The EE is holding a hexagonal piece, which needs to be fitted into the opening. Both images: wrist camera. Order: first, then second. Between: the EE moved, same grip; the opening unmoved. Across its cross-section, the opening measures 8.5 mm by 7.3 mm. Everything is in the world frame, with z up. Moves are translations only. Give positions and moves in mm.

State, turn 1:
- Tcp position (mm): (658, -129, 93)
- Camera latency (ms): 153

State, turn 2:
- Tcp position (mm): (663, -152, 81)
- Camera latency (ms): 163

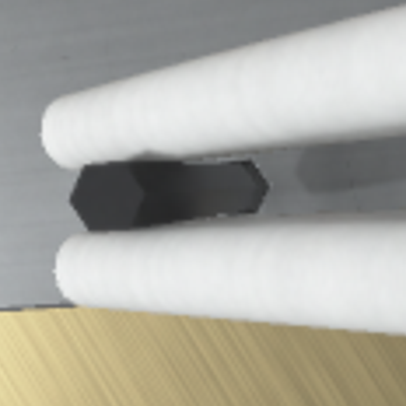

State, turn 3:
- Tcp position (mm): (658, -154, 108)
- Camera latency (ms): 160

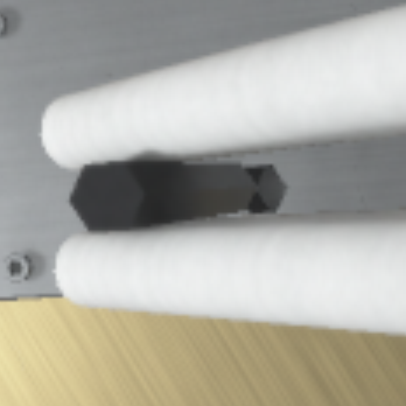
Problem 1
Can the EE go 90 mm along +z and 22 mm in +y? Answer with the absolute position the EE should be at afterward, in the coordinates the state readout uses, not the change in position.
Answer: (658, -132, 198)
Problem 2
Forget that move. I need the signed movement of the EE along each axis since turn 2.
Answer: (-5, -2, 27)
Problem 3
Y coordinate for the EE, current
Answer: -154 mm
